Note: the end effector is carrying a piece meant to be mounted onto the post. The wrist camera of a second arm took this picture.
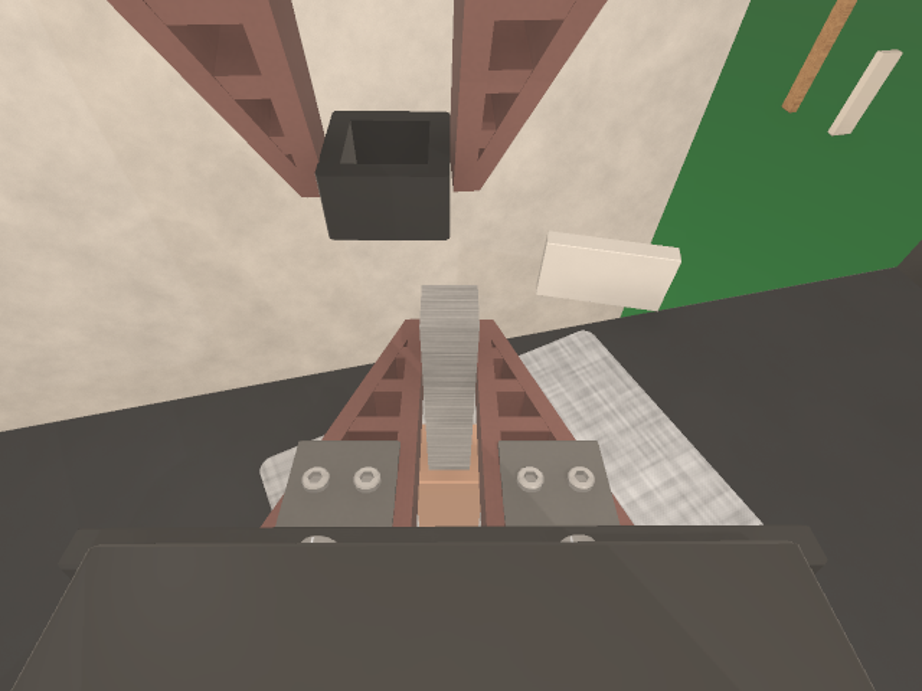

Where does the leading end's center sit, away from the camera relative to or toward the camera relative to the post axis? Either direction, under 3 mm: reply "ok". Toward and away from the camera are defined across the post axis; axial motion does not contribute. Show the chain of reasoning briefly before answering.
Leading end at [393, 205], post at [449, 305]
Gap along the axis ≈ 19.3 mm
Pushed straight on, it lands at [401, 287]
Its miss has a component of 19.3 px away from the camera
Scale that way ≈ 3.62 px/mm
Offset = 19.3 / 3.62 = 5.3 mm
Answer: Away
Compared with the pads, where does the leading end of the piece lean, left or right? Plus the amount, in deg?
0 degrees
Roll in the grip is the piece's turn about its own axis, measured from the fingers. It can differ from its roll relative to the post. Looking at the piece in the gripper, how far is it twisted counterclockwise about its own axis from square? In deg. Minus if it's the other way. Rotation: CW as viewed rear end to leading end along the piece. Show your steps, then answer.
Across its leading end, its midline runs from [336, 205] to [449, 205]
Square in the fingers, that would run from [336, 207] to [449, 203]
So it's rolled about 4° clockwise
Answer: -4
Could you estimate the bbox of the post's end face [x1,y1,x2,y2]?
[419, 284, 479, 327]
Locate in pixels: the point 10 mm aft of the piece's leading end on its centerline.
[388, 150]
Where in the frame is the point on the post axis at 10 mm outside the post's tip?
[449, 266]
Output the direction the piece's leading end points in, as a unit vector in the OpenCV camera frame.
[-0.02, 0.64, 0.77]
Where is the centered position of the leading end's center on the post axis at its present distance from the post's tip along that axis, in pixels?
[449, 223]
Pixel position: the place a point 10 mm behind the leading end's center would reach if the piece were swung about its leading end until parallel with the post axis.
[388, 150]
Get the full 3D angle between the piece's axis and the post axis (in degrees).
0 degrees
